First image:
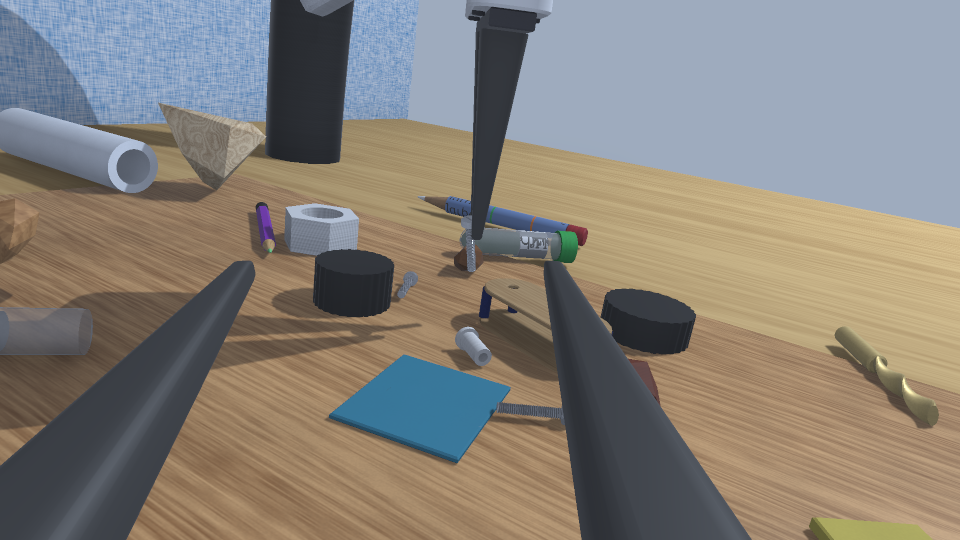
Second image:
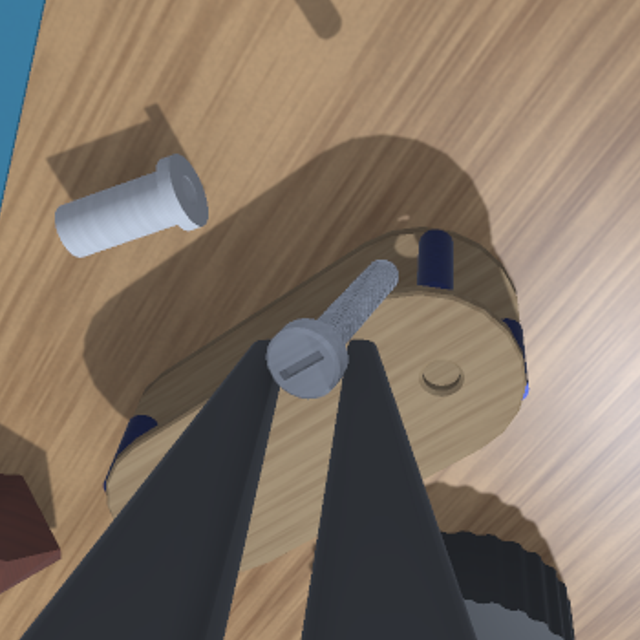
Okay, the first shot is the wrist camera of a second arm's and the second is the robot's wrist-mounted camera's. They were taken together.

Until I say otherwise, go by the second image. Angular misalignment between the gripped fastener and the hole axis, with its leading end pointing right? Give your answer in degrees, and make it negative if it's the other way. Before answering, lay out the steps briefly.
Leading end at (383, 274)
20 mm back along its center line: (324, 339)
If it were straight, that would be at (373, 372)
The difference has a component of 50.0 px left
At about 9.79 px/mm, that's 50.0 / 9.79 = 5.1 mm
Its tail end leans asin(5.1 / 20) = 15° that way, so its leading end points right
Answer: +15

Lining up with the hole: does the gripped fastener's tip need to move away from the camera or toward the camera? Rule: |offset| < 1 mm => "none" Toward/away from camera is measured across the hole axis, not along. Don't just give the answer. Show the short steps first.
The second image: leading end at (383, 274), hole at (441, 378)
The first image: leading end at (471, 269), hole at (512, 286)
Let g be the gap along the axis, d the offset away from the second image's camera, and s the offset to the right in the second image
s ≈ -8.0 mm
In the second image it looks -12.3 mm out along the axis: 0.59 g + 0.81 d + 0.04 s = -12.3
In the first image it looks 4.4 mm out along the axis: 0.94 g + 0.03 d + 0.33 s = 4.4
Solving: g = 8.2 mm, d = -20.7 mm
Answer: away

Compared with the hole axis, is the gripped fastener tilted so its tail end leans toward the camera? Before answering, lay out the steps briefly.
Leading end at (383, 274)
20 mm back along its center line: (324, 339)
If it were straight, that would be at (373, 372)
The difference has a component of 24.8 px toward the camera
At about 8.01 px/mm, that's 24.8 / 8.01 = 3.1 mm
Its tail end leans asin(3.1 / 20) = 9° that way, so its leading end points away from the camera
Answer: yes

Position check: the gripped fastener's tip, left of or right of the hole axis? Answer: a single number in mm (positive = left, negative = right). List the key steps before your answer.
Leading end at (383, 274), hole at (441, 378)
Gap along the axis ≈ 8.2 mm
Pushed straight in, it lands at (387, 241)
Its miss has a component of 61.0 px left
Scale that way ≈ 7.61 px/mm
Offset = 61.0 / 7.61 = 8.0 mm
Answer: +8.0
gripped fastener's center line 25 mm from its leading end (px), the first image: (469, 221)
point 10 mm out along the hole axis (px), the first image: (516, 266)
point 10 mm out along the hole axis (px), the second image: (441, 423)
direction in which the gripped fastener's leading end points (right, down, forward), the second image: [0.25, -0.40, 0.88]
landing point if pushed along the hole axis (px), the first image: (469, 286)

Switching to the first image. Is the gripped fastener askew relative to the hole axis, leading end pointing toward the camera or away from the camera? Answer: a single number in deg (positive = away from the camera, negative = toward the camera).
+15

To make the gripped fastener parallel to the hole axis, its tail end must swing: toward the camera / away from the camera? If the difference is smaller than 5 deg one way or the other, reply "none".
away
